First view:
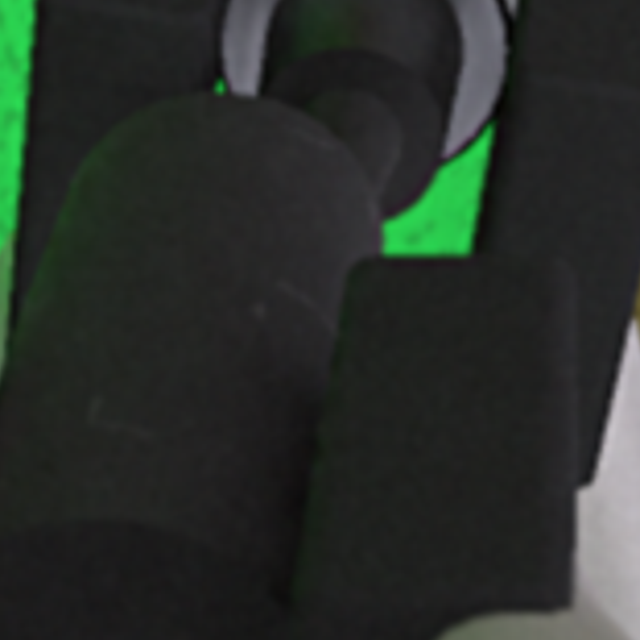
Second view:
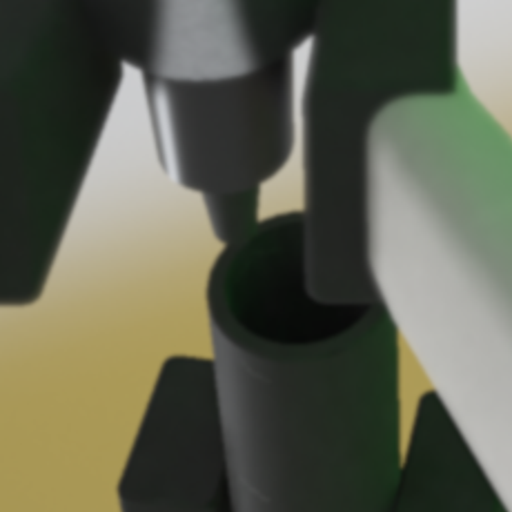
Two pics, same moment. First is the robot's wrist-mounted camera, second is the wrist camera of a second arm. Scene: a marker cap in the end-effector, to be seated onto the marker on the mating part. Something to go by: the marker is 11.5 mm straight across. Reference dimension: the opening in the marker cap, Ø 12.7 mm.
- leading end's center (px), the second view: [302, 281]

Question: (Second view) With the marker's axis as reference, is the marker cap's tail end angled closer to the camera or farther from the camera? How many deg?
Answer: 0°

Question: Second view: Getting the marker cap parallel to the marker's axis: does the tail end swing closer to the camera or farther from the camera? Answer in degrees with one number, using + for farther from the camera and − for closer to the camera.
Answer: 0

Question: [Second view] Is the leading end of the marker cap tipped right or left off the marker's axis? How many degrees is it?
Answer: 0°
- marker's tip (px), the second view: [235, 228]
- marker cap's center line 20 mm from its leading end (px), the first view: [180, 410]
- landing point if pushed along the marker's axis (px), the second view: [298, 227]
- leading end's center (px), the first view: [224, 241]
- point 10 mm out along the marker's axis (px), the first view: [322, 281]
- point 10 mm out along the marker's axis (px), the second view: [243, 305]
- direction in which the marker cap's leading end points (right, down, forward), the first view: [-0.08, -0.33, 0.94]
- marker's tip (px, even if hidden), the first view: [335, 207]
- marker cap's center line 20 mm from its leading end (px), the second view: [312, 422]
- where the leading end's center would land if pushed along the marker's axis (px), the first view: [237, 191]
